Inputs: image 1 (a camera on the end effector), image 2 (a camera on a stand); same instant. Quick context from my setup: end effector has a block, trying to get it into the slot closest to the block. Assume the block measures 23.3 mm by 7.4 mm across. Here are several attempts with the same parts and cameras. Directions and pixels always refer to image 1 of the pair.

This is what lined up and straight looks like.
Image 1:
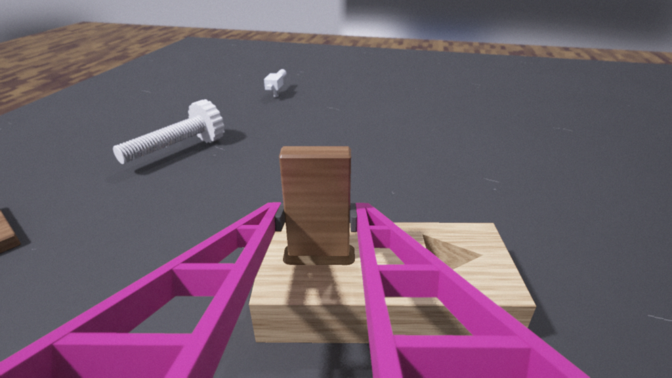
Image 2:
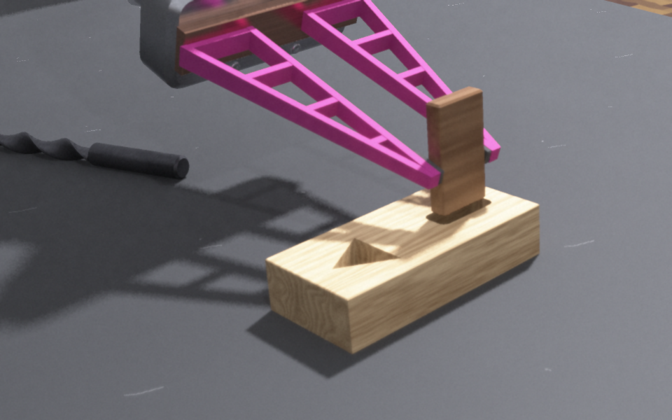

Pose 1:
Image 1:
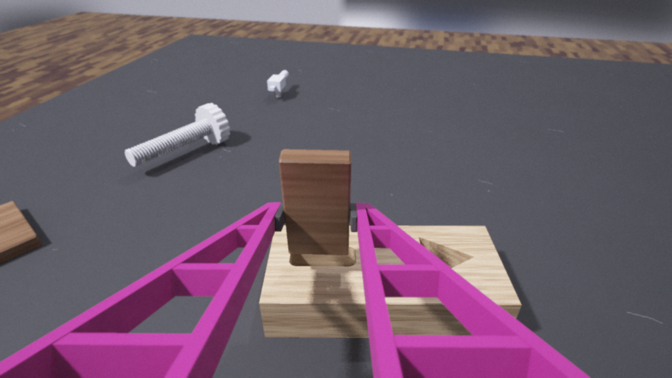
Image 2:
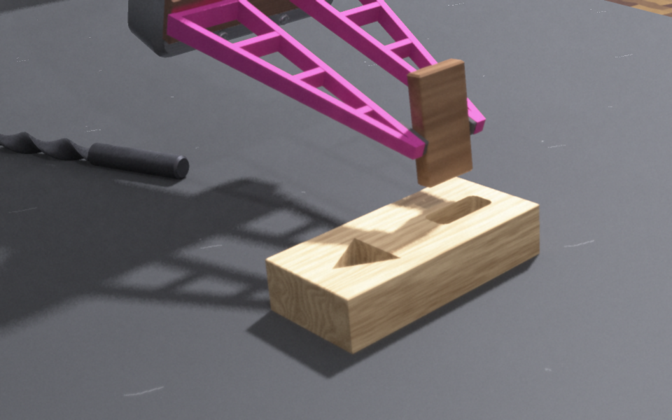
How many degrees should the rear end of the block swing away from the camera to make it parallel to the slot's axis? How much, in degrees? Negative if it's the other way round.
+3
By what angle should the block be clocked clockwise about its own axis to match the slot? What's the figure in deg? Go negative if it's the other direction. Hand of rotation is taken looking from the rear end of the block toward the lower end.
-1
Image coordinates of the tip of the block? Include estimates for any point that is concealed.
[319, 249]
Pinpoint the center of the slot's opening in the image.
[322, 256]

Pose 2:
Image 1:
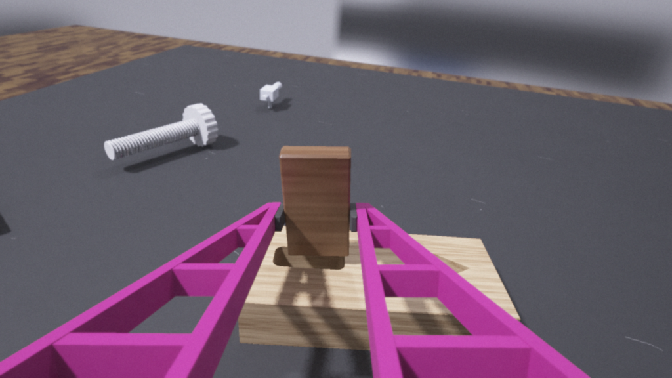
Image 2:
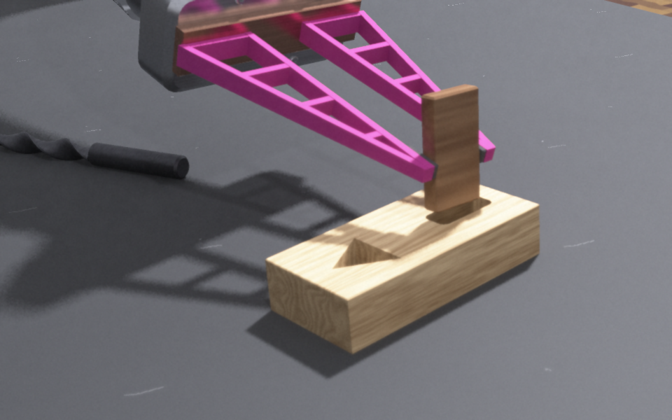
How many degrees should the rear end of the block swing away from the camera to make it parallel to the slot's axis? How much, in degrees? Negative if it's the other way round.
+3
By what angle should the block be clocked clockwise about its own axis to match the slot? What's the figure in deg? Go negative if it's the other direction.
-1
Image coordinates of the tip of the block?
[319, 250]
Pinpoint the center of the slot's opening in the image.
[309, 257]

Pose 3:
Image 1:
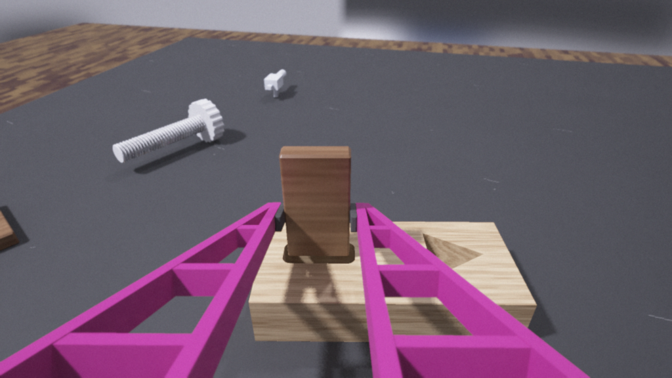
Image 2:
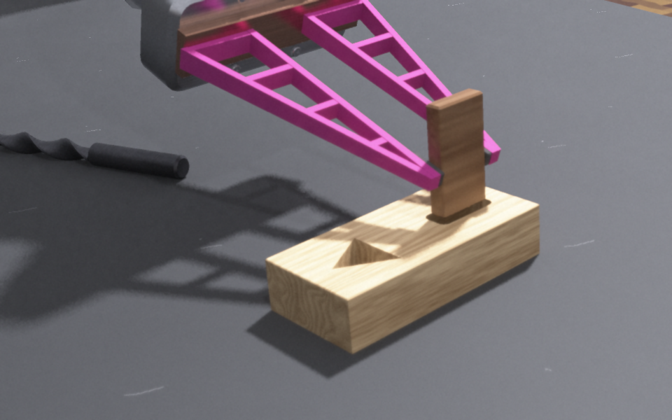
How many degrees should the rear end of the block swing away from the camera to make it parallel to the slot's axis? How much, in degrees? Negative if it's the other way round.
0
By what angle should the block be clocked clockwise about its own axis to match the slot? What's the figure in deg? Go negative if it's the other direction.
0
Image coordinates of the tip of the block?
[319, 250]
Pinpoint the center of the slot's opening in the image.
[319, 252]
